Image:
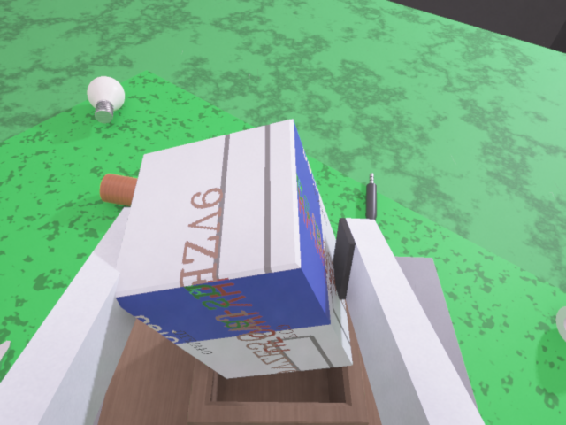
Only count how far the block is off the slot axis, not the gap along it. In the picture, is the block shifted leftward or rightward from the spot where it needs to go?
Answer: It's shifted rightward.
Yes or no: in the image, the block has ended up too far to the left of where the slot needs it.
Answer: No
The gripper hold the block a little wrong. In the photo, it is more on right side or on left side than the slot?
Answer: Right side
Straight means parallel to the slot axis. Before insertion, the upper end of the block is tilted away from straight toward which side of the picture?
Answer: Left
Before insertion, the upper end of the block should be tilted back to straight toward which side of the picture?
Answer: Right
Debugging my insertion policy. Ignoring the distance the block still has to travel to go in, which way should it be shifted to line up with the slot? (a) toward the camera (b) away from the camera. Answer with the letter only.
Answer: a
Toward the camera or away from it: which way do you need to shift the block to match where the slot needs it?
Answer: Toward
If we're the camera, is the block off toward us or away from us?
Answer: away from us
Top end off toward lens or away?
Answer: toward
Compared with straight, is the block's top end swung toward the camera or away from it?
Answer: The top end is swung toward the camera.
